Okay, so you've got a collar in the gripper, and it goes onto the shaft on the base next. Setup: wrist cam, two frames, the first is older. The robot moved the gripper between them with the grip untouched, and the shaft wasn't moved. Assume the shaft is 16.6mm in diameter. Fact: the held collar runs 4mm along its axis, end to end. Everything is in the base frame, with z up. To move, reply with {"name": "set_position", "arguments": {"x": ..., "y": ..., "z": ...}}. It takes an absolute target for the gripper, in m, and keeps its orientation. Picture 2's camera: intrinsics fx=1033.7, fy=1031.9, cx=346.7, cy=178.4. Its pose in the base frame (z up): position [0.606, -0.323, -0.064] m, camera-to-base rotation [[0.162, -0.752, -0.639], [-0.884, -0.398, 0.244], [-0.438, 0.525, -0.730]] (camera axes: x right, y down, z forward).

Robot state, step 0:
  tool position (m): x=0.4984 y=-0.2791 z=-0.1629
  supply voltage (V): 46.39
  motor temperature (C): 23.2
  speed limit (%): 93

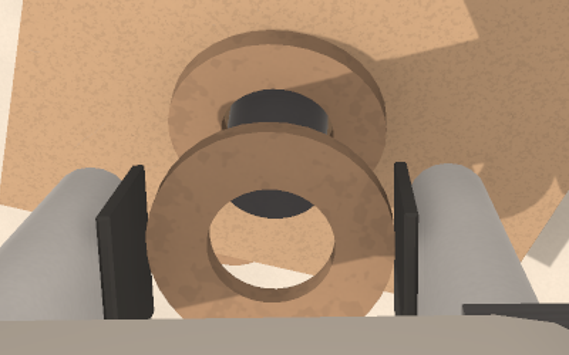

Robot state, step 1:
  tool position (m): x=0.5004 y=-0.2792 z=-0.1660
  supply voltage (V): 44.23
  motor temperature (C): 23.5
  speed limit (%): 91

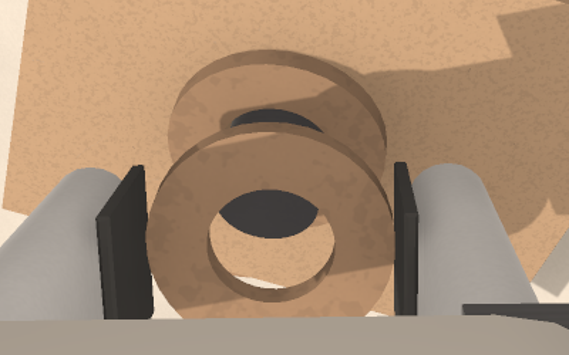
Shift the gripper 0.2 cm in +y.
{"name": "set_position", "arguments": {"x": 0.5004, "y": -0.2772, "z": -0.1660}}
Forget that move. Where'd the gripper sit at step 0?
x=0.4984 y=-0.2791 z=-0.1629
